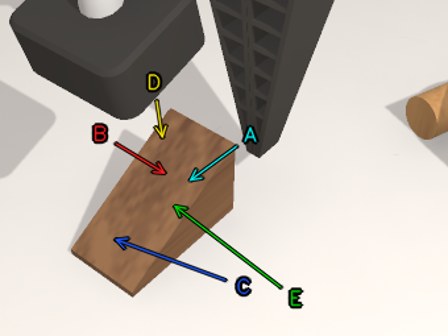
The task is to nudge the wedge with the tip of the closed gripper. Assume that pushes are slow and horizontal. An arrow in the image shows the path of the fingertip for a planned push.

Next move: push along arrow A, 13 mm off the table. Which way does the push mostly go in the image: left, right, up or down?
left

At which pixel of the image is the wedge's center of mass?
(167, 197)

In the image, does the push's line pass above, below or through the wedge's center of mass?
Through it

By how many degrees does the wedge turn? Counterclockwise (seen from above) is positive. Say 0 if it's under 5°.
0
